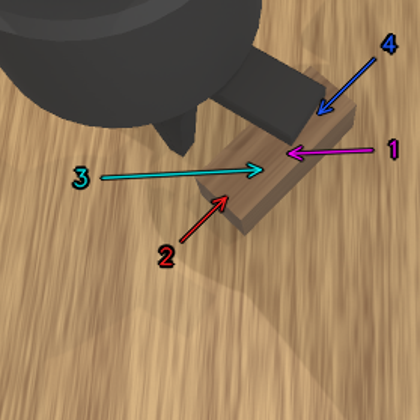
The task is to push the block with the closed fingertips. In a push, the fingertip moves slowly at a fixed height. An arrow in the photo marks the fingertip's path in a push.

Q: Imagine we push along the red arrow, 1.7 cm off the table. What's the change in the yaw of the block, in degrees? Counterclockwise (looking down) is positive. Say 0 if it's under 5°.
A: 0
